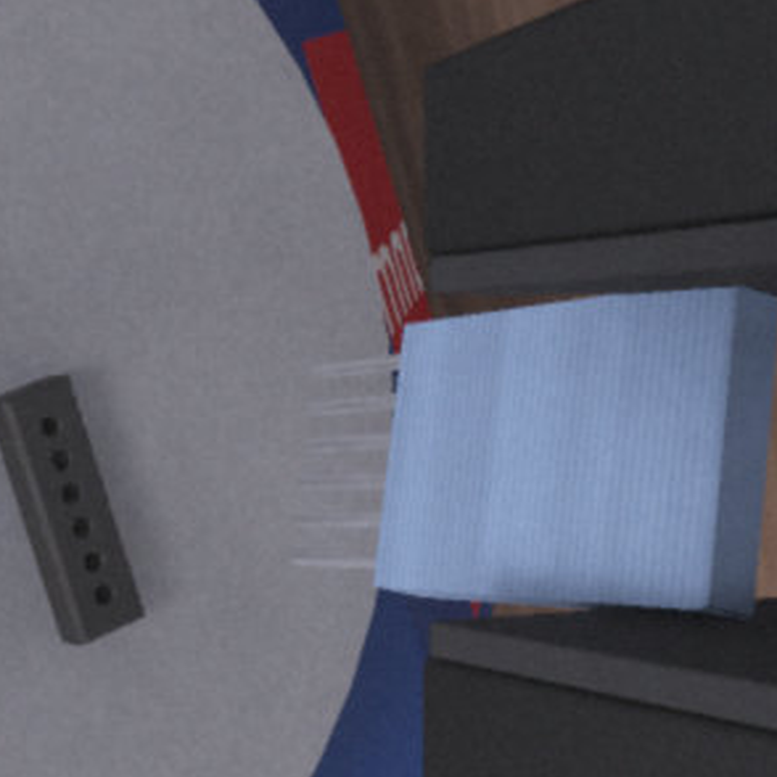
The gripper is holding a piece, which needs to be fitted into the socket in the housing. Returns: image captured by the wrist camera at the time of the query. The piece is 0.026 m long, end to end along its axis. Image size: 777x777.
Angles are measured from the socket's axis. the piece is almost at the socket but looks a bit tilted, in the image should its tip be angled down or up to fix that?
its tip should be angled up.
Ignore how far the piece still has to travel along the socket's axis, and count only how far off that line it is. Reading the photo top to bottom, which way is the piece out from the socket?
Toward the top
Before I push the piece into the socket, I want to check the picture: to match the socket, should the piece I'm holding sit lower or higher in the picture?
lower
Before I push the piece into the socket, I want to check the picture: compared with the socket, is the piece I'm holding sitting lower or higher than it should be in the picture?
higher
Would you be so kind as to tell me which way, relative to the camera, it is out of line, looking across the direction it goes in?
Away from the camera
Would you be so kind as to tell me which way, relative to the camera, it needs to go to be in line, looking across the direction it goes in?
Toward the camera
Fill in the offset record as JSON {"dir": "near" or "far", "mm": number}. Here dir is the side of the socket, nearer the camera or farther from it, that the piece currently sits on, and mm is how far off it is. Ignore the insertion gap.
{"dir": "far", "mm": 12}
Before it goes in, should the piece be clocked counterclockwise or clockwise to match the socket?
counterclockwise
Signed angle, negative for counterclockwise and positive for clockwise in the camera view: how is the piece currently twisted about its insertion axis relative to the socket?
32°
